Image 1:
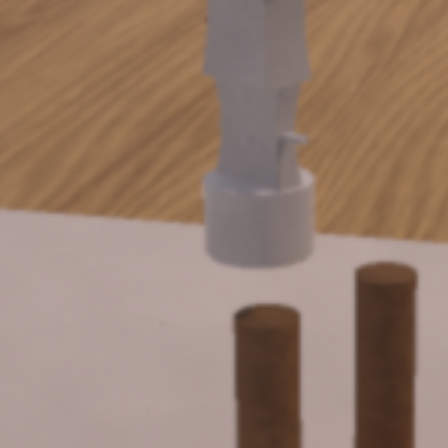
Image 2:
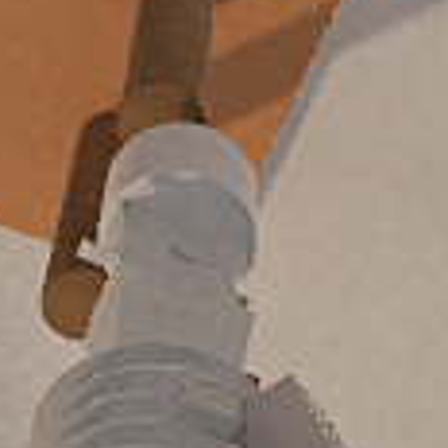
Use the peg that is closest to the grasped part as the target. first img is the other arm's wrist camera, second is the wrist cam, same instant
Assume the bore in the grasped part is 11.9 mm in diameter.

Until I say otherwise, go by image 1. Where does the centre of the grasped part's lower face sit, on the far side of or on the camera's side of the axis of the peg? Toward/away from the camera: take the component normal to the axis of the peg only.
Far side
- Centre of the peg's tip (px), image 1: [267, 315]
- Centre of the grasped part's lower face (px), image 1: [259, 251]
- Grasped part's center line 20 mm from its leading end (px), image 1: [257, 133]
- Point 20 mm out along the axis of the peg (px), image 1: [265, 199]
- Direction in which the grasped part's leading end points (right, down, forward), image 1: [-0.01, 0.93, 0.36]
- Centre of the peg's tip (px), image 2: [161, 125]
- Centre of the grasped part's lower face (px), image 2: [181, 190]
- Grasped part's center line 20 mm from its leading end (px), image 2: [173, 277]
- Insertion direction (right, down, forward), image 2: [0.12, -0.50, 0.86]
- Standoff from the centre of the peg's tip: 9.6 mm
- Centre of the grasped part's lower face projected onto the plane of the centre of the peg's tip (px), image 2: [185, 154]
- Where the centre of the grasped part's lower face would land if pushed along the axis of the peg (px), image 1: [260, 305]
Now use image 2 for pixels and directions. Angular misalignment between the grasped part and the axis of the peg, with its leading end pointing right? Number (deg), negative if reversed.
0
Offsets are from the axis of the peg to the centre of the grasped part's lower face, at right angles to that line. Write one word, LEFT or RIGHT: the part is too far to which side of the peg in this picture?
RIGHT
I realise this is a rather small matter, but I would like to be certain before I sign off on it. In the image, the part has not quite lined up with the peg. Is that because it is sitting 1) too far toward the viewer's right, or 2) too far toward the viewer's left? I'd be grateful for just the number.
1
